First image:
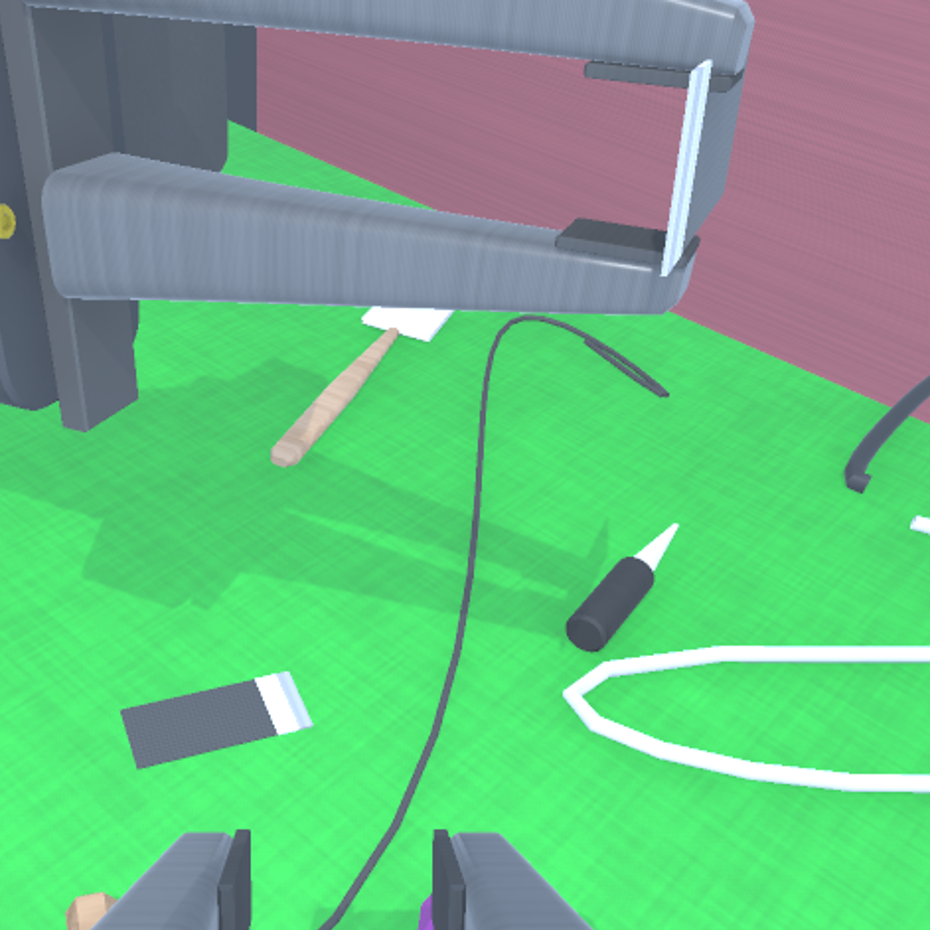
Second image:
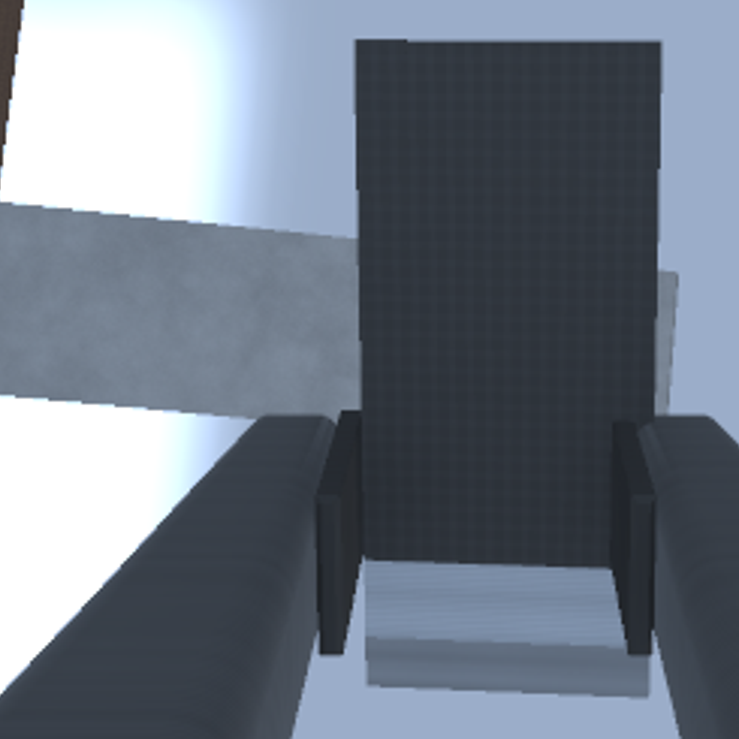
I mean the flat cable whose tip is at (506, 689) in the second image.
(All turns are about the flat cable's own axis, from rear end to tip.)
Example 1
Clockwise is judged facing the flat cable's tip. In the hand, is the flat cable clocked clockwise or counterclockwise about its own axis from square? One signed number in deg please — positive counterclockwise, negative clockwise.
5
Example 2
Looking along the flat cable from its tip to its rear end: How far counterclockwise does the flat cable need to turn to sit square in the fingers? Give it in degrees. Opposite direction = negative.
-5
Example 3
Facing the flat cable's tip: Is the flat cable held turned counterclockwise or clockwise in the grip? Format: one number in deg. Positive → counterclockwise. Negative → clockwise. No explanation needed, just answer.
5
